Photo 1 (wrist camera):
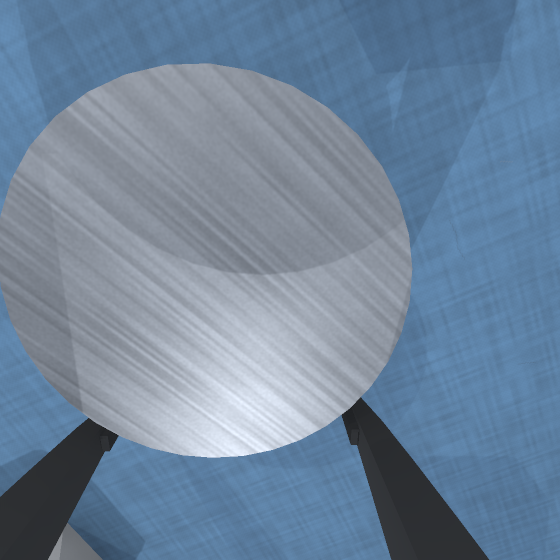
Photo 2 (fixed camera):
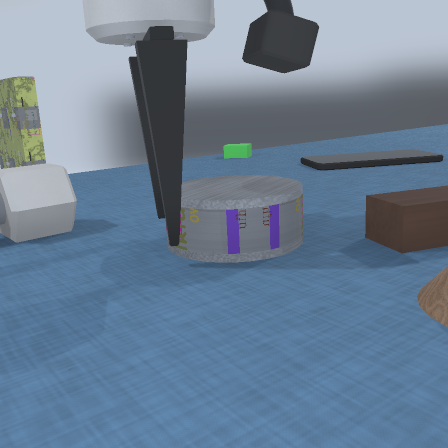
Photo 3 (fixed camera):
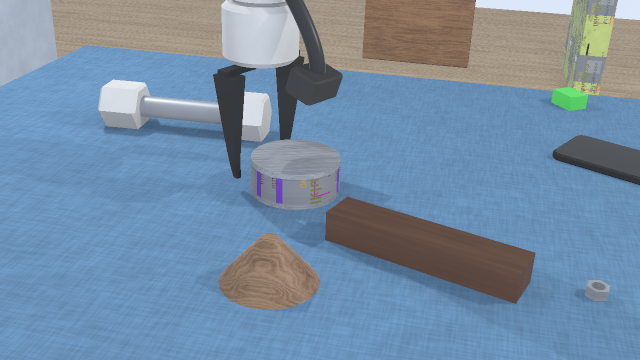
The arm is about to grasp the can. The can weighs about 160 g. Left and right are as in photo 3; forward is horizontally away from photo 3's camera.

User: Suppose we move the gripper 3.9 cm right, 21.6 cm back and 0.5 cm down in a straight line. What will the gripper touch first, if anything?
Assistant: The can
